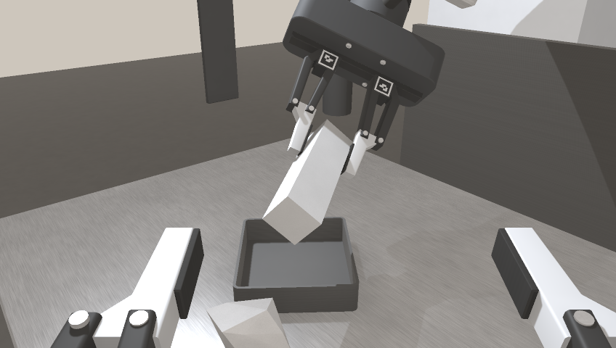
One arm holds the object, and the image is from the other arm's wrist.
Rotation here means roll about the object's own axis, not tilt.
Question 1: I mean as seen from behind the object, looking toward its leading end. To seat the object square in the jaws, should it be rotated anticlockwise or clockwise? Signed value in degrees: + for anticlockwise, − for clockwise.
-15

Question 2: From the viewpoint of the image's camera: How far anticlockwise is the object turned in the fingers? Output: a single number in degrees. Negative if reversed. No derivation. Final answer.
-15

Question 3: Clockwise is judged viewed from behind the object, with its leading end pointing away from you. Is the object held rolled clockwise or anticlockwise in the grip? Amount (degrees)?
anticlockwise, 15°
